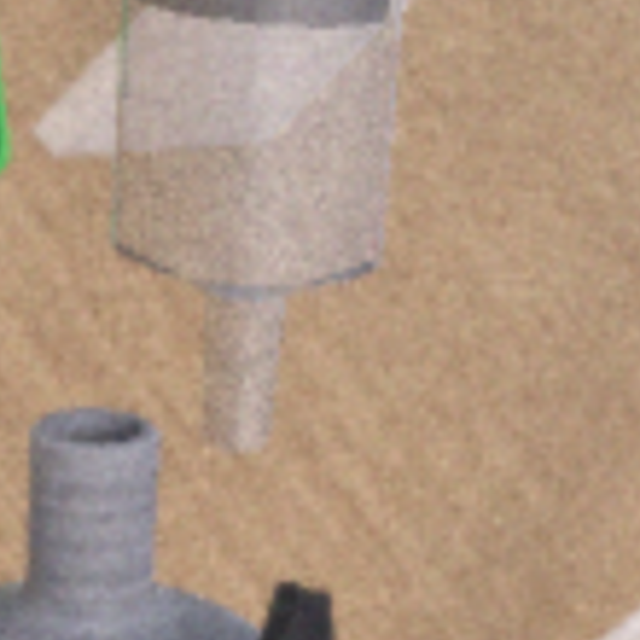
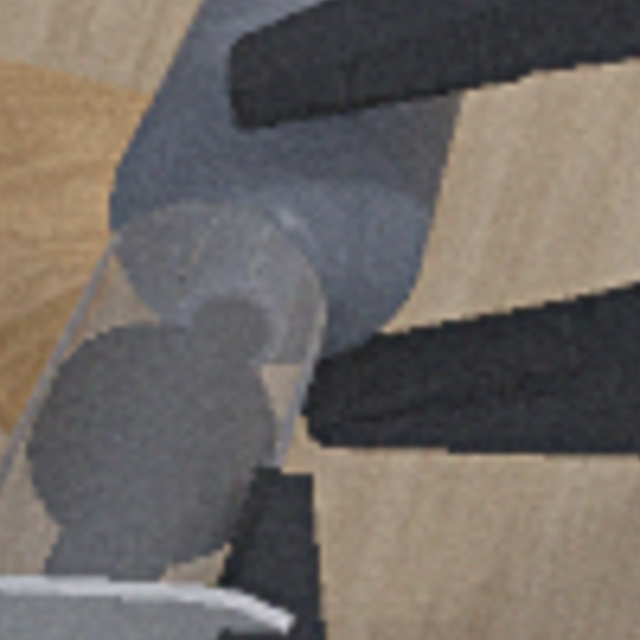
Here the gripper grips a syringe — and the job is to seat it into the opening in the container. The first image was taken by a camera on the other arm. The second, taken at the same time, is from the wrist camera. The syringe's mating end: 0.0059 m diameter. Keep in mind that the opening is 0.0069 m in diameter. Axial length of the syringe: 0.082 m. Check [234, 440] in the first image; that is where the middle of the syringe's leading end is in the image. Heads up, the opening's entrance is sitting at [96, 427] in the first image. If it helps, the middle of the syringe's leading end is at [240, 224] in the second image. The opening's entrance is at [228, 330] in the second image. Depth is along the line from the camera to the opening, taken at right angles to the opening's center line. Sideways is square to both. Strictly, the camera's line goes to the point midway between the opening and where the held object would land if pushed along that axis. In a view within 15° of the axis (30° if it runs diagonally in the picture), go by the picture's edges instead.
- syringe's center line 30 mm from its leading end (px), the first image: [261, 28]
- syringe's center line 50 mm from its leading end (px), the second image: [105, 568]
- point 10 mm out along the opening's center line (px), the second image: [206, 390]
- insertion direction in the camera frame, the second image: [0.04, -0.42, 0.90]
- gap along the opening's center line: 1.5 mm
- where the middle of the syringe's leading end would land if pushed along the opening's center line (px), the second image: [243, 216]
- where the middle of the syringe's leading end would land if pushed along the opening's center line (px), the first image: [233, 460]
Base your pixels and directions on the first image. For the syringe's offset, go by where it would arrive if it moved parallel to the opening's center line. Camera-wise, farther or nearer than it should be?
Nearer
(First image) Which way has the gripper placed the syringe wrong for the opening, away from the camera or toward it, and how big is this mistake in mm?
Toward the camera, 5.6 mm.
